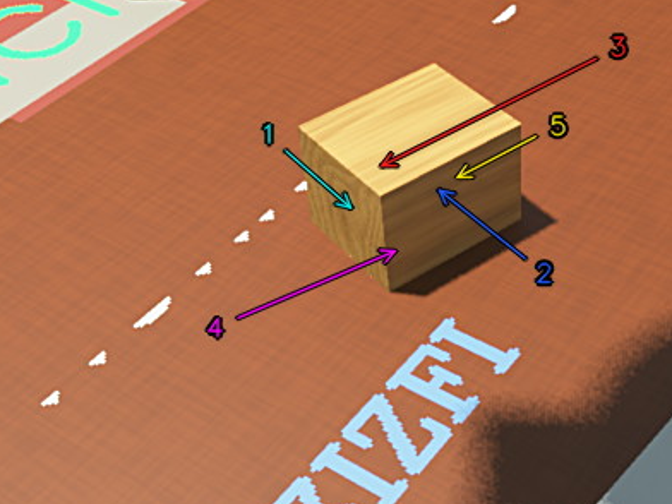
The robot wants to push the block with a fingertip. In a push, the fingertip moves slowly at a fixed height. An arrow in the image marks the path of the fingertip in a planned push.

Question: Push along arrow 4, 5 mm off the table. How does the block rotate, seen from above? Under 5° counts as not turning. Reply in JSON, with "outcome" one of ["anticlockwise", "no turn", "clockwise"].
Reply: {"outcome": "anticlockwise"}
